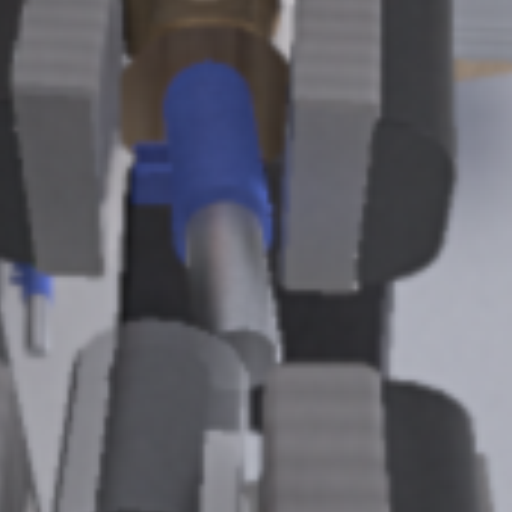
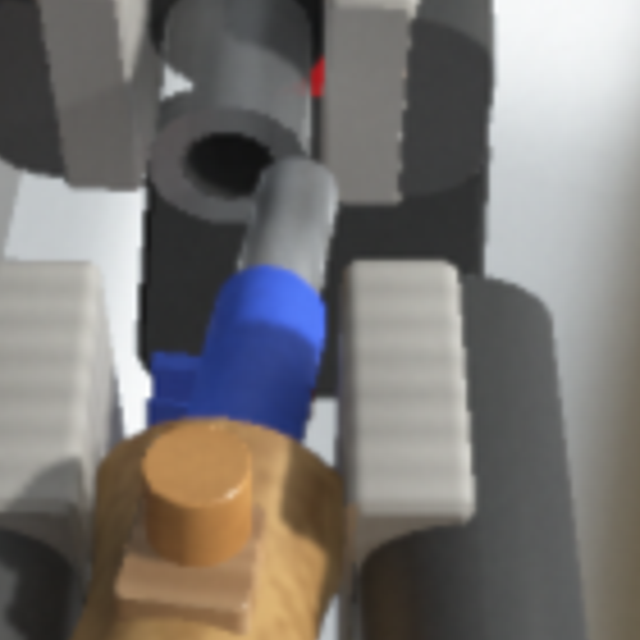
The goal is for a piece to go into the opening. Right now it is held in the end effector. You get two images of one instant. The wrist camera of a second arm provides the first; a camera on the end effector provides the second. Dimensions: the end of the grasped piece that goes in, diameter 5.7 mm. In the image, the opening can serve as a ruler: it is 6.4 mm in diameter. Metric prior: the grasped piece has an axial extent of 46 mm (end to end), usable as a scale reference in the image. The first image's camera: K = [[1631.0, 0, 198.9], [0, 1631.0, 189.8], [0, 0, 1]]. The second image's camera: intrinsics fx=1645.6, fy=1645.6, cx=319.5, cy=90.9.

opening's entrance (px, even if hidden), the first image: [159, 379]
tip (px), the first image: [238, 360]
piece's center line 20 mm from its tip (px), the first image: [216, 183]
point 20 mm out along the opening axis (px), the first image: [178, 172]
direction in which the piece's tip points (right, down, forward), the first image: [0.06, 0.58, -0.81]
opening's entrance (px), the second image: [228, 166]
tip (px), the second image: [298, 188]
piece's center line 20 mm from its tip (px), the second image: [255, 385]
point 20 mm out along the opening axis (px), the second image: [210, 389]
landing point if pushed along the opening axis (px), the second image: [299, 171]
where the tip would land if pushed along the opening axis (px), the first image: [237, 379]

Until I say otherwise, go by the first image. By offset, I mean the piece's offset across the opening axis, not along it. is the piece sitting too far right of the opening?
yes

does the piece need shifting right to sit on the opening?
no

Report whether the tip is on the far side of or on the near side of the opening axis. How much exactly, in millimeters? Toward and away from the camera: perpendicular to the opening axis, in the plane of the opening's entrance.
1 mm to the near side

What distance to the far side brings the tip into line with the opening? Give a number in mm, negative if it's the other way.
+1

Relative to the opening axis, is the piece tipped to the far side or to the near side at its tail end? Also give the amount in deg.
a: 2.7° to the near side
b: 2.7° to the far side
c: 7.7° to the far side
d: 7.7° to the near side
c

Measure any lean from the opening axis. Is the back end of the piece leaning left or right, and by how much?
Left, 6.1°

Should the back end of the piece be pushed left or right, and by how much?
Right, 6.1°

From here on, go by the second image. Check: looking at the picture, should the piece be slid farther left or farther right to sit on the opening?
Farther left
